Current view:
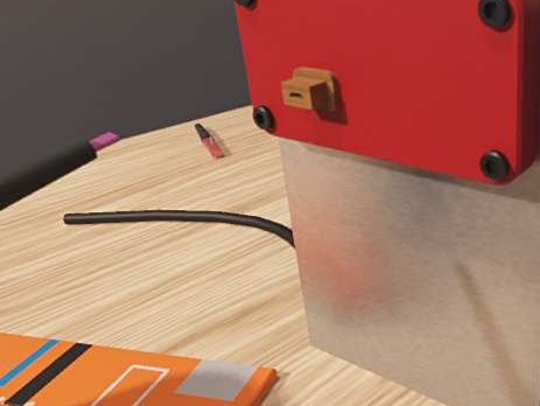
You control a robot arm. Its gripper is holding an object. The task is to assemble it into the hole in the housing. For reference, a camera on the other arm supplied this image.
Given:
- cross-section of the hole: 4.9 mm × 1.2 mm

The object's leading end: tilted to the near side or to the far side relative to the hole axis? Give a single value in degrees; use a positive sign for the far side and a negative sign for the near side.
-8
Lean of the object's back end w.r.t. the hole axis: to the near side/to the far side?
far side
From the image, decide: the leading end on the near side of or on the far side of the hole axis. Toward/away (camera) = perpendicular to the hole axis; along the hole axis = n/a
near side
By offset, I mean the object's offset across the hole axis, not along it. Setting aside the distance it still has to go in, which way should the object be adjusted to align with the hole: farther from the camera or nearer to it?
Farther
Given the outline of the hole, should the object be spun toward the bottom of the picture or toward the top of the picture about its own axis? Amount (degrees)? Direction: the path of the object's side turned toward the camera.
4° up
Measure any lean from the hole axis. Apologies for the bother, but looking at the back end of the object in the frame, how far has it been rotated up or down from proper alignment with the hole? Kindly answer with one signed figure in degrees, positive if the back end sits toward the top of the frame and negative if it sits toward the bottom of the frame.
-9°
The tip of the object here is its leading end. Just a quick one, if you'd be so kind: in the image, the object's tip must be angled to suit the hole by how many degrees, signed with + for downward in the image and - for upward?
+9°
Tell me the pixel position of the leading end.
[114, 135]
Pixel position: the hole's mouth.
[296, 95]
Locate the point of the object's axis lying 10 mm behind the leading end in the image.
[58, 162]
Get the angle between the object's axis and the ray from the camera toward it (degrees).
72
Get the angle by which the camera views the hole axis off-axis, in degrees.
49
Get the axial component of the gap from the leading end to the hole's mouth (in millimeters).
44
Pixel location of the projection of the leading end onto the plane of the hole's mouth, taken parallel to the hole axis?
[293, 80]
